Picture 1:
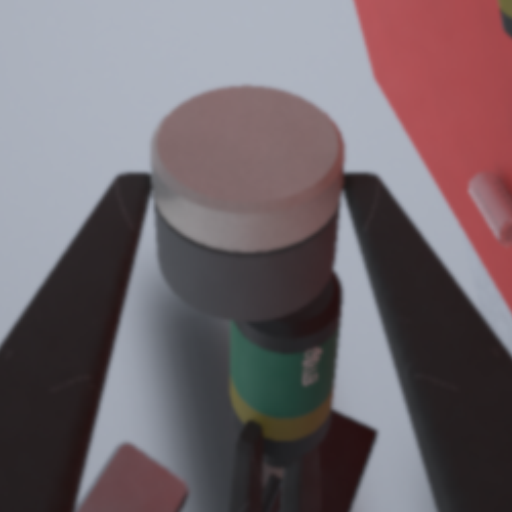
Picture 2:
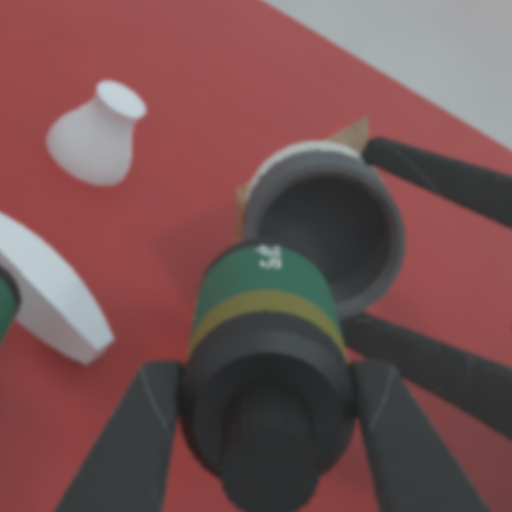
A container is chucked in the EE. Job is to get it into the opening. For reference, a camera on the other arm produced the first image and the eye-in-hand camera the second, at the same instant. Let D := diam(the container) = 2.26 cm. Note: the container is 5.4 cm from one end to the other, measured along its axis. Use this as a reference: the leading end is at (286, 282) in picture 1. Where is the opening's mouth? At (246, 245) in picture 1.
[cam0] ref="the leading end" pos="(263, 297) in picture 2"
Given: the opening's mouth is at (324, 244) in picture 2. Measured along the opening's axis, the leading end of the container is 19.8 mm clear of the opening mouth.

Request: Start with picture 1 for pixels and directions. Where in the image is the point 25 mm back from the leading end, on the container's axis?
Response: (283, 363)
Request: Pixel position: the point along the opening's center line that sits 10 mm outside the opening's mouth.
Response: (246, 285)
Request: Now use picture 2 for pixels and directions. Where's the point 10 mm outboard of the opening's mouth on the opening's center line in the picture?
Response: (328, 261)
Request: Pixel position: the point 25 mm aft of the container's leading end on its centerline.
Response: (265, 361)
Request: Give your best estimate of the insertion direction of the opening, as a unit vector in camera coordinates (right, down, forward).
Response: [0.01, -0.22, 0.97]
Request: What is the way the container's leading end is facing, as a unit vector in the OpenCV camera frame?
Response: [0.01, -0.22, 0.97]
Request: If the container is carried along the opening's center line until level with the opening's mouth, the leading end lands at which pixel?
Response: (262, 260)
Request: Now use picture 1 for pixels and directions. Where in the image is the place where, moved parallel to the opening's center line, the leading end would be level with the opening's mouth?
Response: (290, 208)
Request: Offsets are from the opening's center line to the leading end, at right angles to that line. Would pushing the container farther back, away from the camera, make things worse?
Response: Yes
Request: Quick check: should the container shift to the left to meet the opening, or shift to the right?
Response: It should shift to the left.
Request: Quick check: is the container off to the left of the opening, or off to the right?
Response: It's off to the right.
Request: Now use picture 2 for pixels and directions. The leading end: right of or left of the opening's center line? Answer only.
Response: Left
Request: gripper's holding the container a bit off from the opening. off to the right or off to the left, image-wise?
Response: to the left
